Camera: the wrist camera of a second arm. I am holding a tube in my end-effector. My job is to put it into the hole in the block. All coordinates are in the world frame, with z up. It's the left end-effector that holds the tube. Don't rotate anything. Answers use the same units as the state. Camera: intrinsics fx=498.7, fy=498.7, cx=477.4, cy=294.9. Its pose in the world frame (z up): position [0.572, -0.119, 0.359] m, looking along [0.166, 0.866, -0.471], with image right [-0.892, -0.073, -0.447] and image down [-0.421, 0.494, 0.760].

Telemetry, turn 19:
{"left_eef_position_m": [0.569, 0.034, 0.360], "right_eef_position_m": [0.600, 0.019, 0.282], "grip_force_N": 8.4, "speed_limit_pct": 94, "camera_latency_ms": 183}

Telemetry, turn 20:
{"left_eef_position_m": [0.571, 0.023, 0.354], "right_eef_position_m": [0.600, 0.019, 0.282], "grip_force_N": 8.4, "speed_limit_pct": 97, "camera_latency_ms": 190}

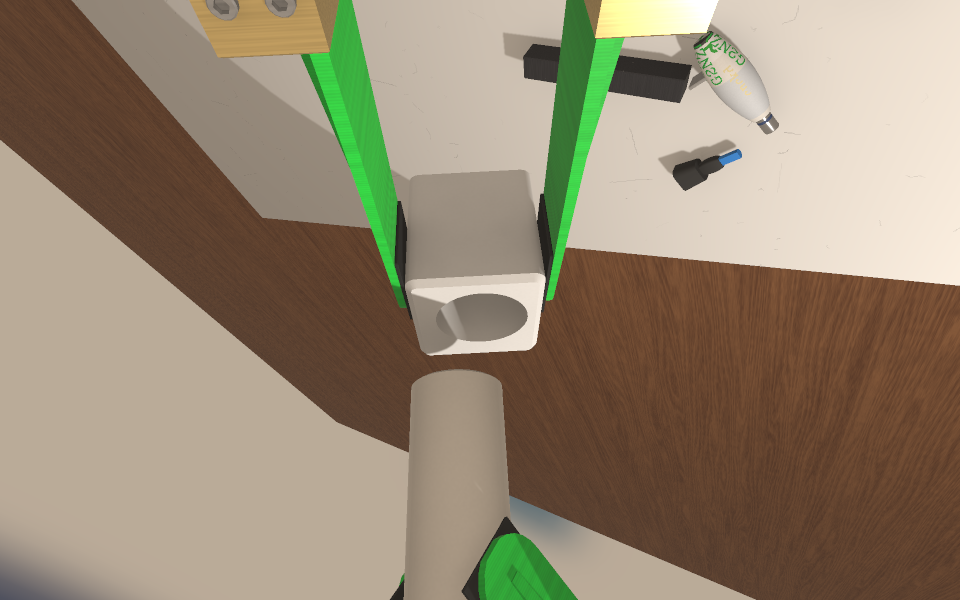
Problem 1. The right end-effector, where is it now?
[0.600, 0.019, 0.282]
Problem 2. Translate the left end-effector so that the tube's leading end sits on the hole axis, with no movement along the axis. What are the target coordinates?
[0.565, 0.011, 0.349]
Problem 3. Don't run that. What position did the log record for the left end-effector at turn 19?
[0.569, 0.034, 0.360]
